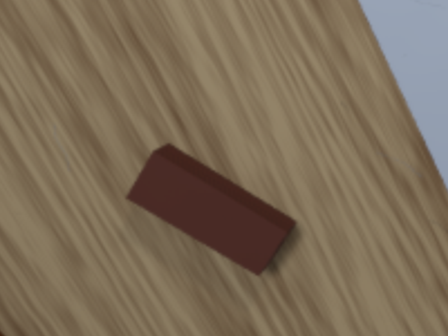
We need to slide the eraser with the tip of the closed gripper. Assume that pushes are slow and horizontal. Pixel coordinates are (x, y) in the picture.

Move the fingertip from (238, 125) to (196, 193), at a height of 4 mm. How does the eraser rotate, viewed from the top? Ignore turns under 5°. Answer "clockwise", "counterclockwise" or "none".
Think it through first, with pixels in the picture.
In the picture, it goes mostly down.
The center of mass is at (213, 210).
The push's line passes left of the center of mass.
Pushing down, left of the center of mass, turns it counterclockwise.
Answer: counterclockwise
